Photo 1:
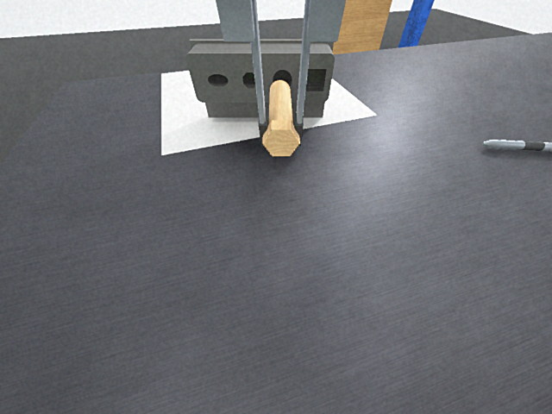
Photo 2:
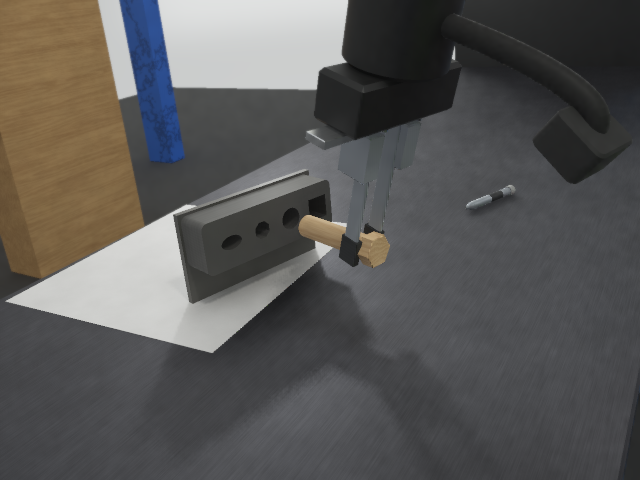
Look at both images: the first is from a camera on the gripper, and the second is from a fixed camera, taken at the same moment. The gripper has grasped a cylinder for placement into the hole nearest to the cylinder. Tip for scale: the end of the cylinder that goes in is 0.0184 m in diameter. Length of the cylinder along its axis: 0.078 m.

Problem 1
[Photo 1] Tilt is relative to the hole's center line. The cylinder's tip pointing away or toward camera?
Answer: toward
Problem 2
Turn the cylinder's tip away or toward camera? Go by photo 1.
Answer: away
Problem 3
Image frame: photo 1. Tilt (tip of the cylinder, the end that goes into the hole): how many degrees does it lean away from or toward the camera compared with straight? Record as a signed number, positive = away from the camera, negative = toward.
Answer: -2°
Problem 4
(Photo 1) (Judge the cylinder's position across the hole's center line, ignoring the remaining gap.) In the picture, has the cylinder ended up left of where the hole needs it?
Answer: Yes
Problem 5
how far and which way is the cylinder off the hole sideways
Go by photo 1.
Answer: 2.3 mm left
